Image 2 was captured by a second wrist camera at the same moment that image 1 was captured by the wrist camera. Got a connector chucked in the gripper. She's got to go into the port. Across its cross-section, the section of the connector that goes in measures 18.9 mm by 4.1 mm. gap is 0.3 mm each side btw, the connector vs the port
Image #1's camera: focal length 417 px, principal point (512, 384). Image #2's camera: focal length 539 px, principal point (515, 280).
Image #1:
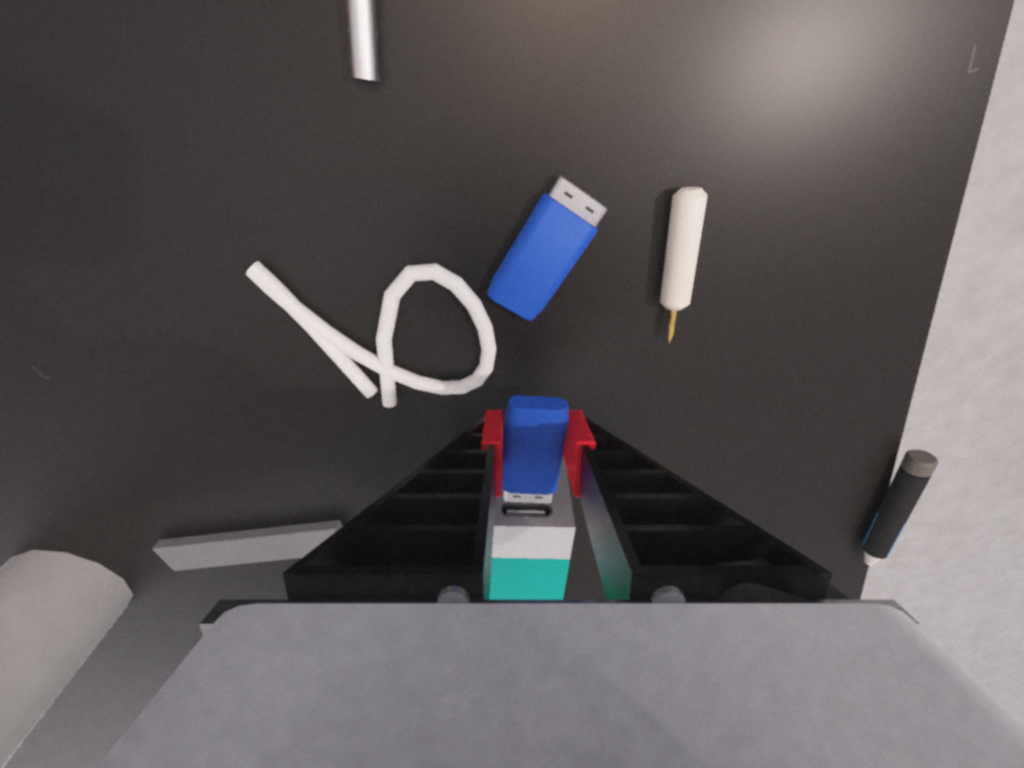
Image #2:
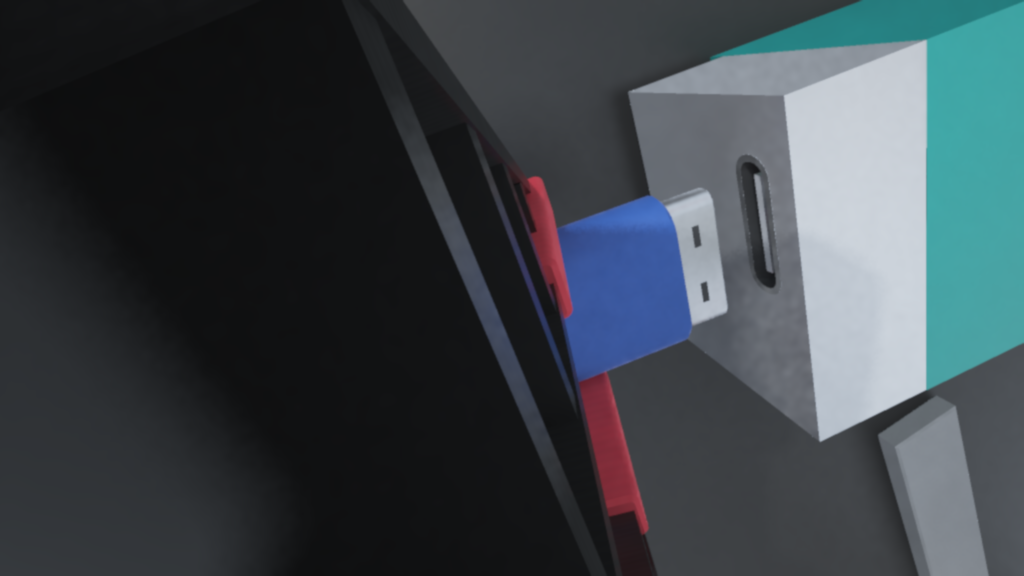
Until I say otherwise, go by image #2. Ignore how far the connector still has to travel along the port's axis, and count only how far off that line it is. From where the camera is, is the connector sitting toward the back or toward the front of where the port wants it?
front

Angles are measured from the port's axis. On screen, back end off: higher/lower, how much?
Higher, 2°

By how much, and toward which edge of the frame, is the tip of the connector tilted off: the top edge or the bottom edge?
2° toward the bottom edge

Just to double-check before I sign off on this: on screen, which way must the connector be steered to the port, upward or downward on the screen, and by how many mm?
Upward, 0.7 mm
